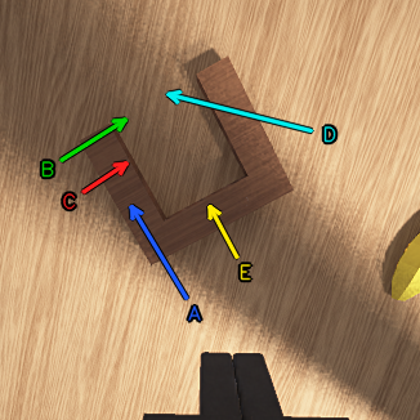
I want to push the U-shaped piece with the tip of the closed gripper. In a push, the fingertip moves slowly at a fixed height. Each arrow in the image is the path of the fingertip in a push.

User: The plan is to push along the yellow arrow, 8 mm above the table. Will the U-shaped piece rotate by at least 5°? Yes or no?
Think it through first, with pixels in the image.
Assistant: The push goes from [236, 257] to [210, 206].
In the image, it goes mostly up.
The center of mass is at [194, 177].
The push's line passes through the center of mass.
Pushing up, through the center of mass, slides it with almost no turn.
Answer: No
